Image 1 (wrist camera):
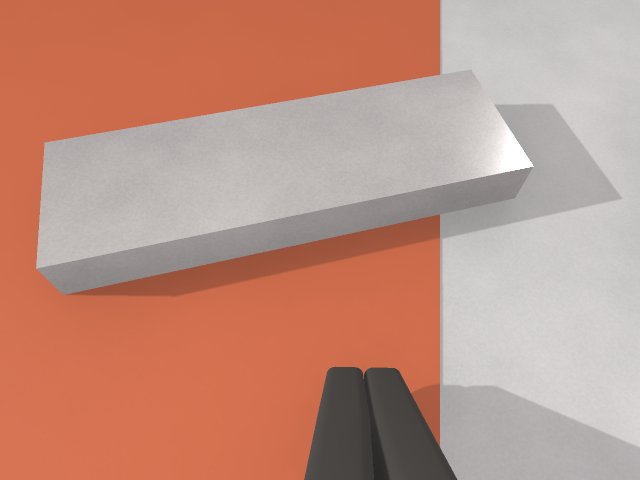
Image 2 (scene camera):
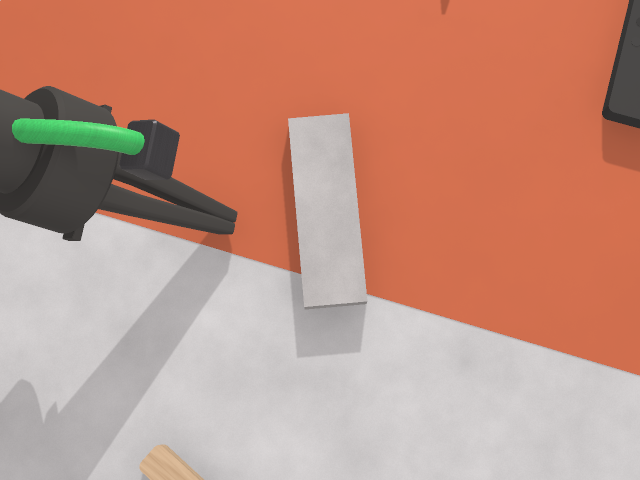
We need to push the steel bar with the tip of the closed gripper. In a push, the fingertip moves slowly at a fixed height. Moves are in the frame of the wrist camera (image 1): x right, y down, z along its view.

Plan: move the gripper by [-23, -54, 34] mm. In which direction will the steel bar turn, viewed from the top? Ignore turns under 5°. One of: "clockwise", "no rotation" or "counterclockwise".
clockwise

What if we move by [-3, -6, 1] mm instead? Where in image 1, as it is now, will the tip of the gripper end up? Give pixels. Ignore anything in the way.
[347, 374]
